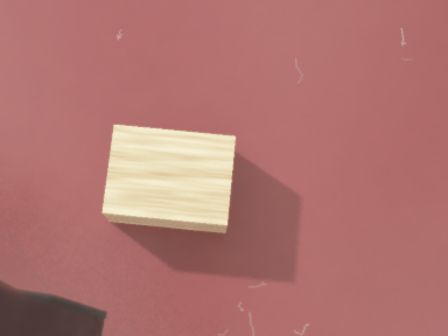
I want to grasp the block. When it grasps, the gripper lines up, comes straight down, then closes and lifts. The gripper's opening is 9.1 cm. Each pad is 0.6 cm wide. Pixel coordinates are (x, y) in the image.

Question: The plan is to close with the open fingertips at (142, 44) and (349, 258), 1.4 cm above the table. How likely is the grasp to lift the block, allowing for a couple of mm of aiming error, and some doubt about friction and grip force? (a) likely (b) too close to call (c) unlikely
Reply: c
